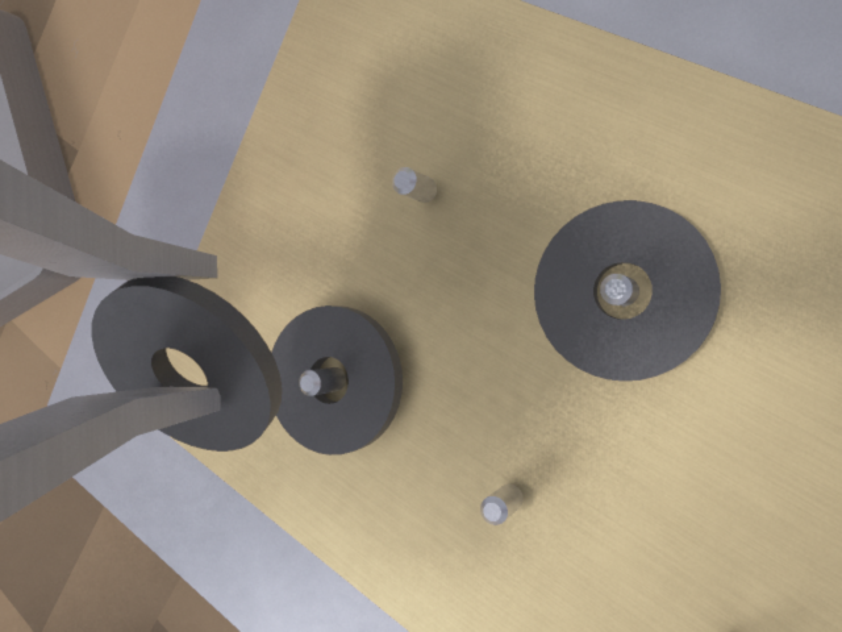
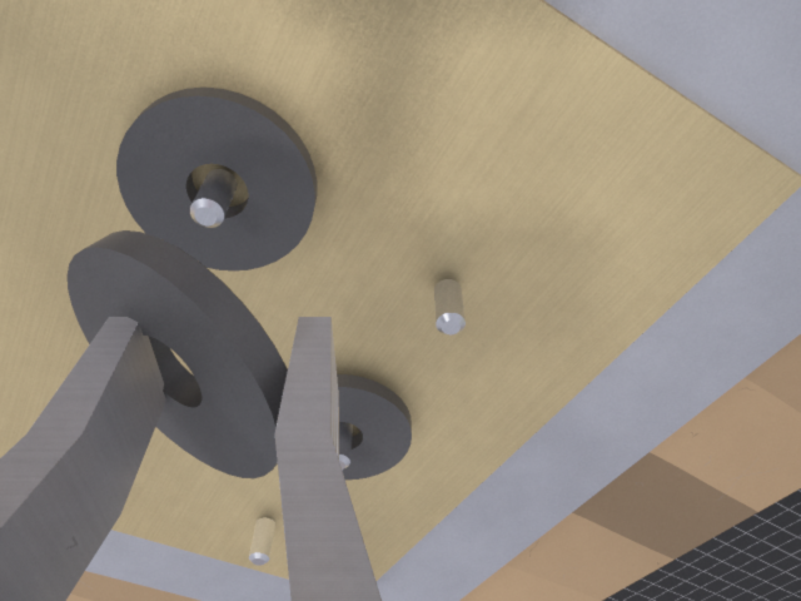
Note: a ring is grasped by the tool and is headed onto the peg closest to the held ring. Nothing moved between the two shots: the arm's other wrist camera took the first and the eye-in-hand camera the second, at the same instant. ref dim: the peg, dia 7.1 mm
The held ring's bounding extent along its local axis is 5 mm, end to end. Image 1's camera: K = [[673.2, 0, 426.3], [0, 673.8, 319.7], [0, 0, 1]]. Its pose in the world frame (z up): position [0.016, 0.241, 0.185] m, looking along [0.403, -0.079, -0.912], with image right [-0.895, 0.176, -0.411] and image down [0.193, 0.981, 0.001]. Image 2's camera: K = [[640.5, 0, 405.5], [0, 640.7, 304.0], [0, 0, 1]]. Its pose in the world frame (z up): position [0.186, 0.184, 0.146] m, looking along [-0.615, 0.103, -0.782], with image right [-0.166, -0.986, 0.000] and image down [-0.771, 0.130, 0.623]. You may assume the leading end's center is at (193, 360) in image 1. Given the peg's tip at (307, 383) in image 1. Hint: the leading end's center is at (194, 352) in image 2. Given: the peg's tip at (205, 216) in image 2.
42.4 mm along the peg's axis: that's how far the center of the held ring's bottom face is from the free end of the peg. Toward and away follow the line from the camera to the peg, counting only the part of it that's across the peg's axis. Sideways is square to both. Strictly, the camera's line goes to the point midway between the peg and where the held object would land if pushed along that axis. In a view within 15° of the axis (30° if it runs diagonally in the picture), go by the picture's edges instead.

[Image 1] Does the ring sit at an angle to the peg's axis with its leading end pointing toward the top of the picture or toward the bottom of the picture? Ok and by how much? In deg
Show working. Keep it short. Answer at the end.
Leading end at (193, 360)
10 mm back along its center line: (165, 388)
If it were straight, that would be at (158, 363)
The difference has a component of 25.7 px toward the bottom of the picture
At about 4.83 px/mm, that's 25.7 / 4.83 = 5.3 mm
Its tail end leans asin(5.3 / 10) = 32° that way, so its leading end points toward the top of the picture
Answer: 32° up
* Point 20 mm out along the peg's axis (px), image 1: (261, 390)
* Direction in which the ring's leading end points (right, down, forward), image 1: [0.32, -0.53, 0.78]
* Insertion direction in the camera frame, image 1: [0.41, 0.00, 0.91]
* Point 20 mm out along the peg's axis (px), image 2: (179, 271)
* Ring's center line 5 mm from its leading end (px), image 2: (170, 371)
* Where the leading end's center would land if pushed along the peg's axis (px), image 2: (246, 214)
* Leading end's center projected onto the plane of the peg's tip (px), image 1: (304, 352)

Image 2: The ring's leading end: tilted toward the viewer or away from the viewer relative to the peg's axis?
Toward
